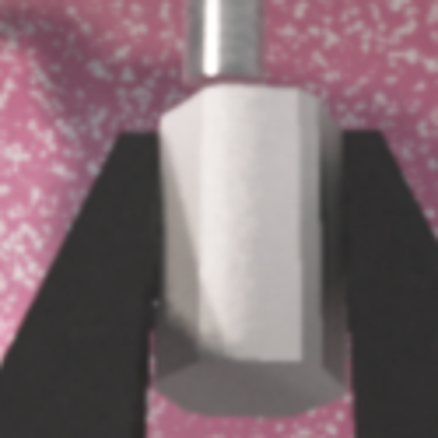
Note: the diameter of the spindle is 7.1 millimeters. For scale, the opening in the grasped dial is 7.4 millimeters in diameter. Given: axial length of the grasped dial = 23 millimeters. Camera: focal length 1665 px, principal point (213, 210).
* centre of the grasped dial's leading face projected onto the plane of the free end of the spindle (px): (251, 79)
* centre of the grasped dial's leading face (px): (250, 124)
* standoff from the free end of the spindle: 3.9 mm
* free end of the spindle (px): (223, 82)

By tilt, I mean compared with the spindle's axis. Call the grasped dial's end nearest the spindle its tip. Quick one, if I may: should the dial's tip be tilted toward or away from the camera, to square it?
Toward
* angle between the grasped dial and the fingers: 27°
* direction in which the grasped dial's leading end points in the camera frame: [0.01, -0.91, 0.42]
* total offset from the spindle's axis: 2.7 mm
